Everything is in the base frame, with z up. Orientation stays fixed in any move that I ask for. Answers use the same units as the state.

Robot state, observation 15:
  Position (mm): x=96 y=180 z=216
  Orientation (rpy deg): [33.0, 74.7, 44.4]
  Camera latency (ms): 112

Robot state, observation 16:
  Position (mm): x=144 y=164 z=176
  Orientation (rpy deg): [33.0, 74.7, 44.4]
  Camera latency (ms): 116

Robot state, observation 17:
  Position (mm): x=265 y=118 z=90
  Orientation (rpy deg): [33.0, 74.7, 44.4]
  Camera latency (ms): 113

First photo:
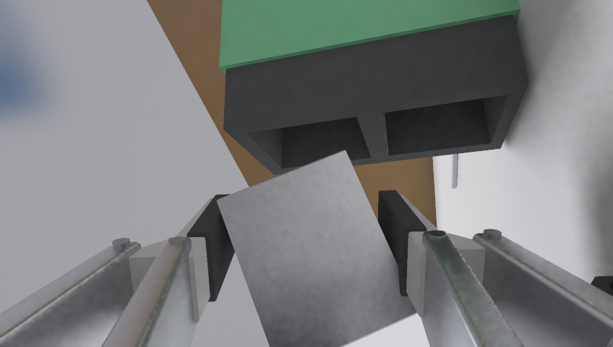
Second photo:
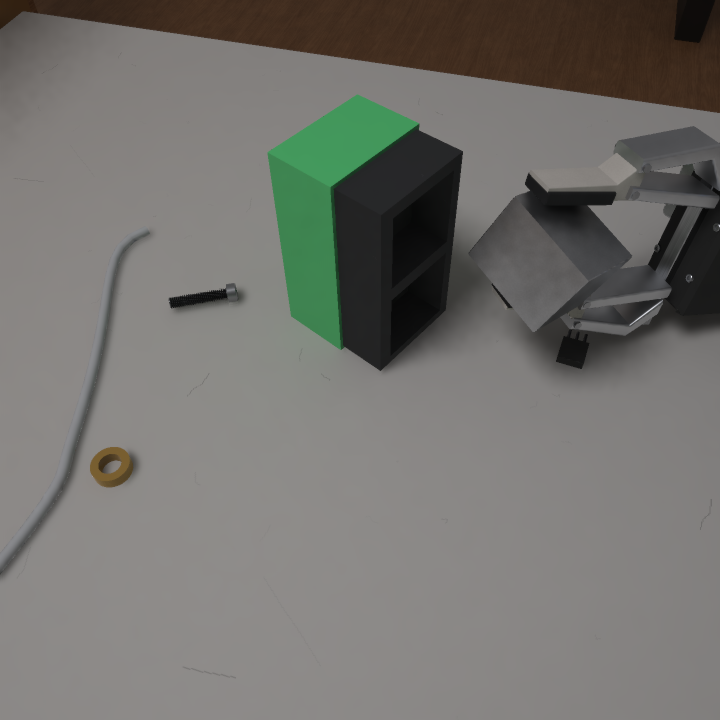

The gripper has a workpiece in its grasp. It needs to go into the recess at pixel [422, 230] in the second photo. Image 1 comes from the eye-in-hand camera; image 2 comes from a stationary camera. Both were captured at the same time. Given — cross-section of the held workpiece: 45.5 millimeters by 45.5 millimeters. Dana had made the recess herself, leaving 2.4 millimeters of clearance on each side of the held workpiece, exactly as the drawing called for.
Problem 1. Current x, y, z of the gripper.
x=265 y=118 z=90
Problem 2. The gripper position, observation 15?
x=96 y=180 z=216
